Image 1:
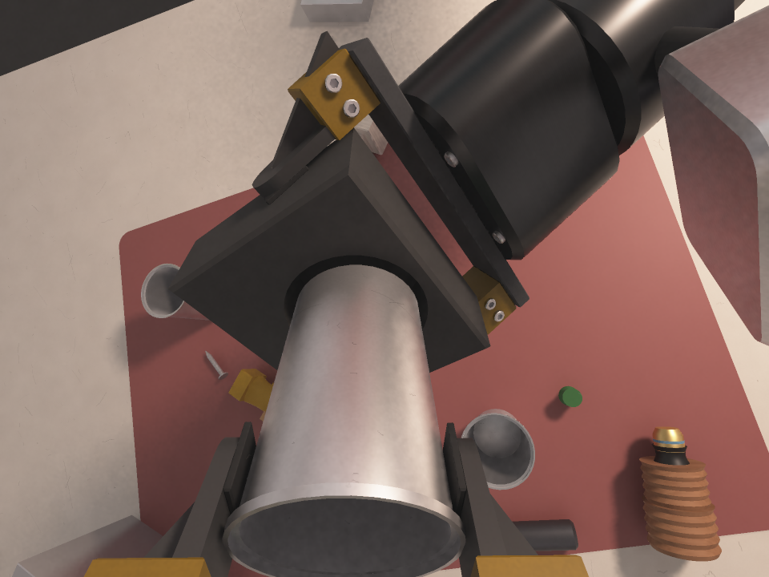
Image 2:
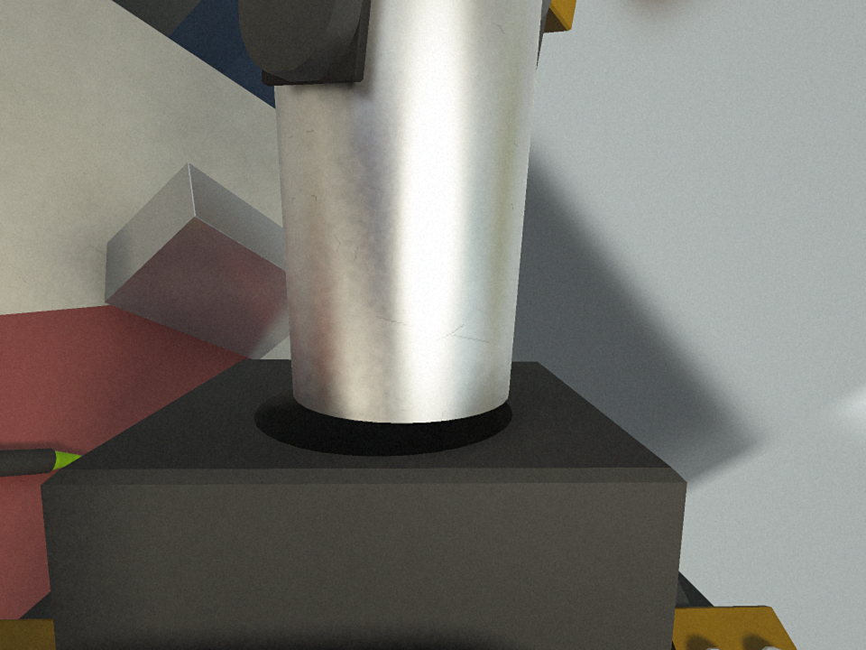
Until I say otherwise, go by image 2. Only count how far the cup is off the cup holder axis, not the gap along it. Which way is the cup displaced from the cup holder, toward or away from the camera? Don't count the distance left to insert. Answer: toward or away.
toward
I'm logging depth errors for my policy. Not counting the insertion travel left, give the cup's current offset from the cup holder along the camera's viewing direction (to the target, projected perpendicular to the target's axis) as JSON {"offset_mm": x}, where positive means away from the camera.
{"offset_mm": -2.9}
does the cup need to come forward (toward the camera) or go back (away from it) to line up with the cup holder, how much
back, 2.9 mm
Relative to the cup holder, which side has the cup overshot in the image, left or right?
Right
